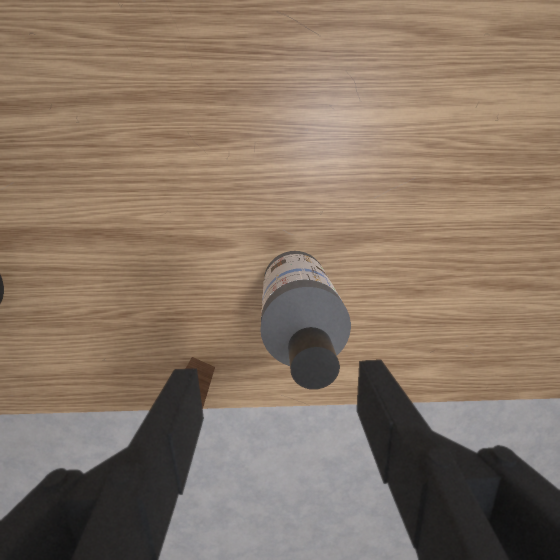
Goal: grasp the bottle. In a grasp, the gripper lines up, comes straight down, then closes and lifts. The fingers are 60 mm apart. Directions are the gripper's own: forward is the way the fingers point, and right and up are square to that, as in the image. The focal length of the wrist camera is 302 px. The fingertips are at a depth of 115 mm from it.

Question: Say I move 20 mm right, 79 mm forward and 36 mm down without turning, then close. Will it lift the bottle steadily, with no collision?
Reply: Yes

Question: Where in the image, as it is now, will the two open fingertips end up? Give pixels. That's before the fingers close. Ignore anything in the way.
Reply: [262, 357] and [351, 353]

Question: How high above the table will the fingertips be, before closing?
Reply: 127 mm
